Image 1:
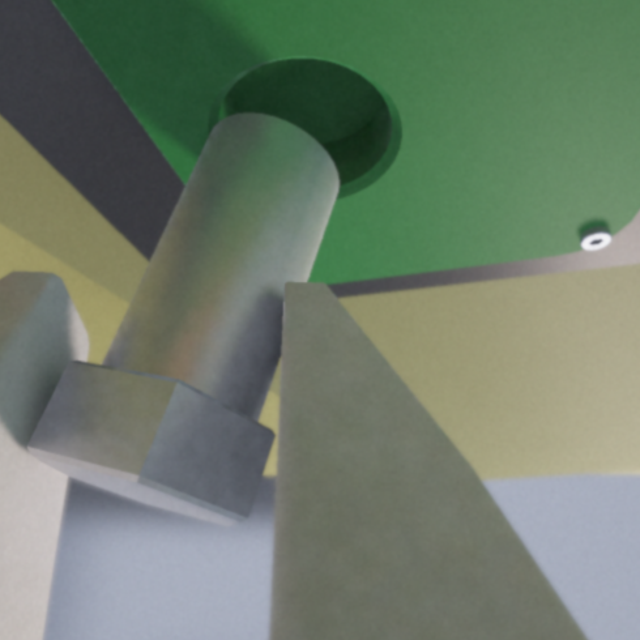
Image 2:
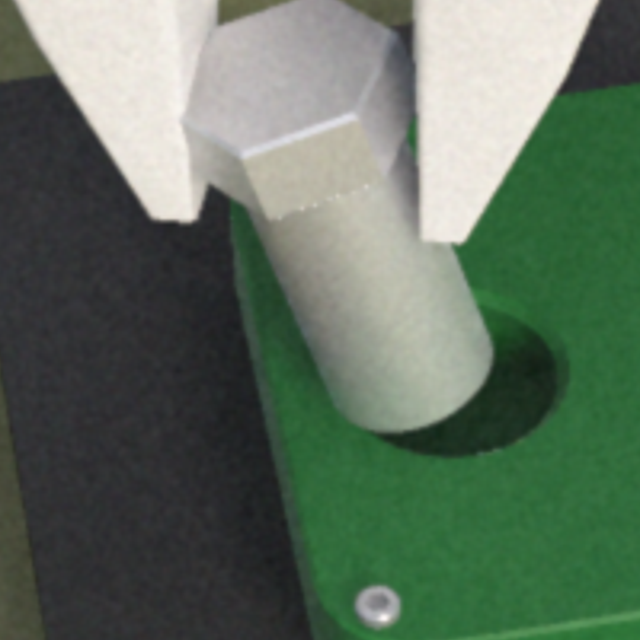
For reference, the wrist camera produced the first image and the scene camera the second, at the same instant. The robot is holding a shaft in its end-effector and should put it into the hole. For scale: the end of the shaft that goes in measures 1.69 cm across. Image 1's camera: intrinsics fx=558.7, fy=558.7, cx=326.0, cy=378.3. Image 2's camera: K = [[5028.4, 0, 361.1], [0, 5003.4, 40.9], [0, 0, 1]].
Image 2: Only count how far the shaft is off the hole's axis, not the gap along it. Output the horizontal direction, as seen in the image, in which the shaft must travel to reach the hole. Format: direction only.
right

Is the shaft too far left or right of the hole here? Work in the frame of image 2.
left

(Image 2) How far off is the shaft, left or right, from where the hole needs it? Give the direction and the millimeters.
4.2 mm left

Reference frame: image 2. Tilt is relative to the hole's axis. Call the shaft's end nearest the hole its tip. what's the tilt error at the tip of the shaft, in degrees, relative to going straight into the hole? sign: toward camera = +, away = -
+2.9°

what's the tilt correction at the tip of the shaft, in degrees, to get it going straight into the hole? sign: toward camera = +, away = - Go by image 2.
-2.9°

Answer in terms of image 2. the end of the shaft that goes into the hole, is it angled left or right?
right

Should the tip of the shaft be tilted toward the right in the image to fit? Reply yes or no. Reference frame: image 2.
no

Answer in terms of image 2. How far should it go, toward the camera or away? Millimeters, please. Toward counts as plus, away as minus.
-1.8 mm

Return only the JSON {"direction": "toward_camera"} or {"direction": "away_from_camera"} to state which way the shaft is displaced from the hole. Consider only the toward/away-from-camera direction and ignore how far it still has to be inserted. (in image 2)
{"direction": "toward_camera"}
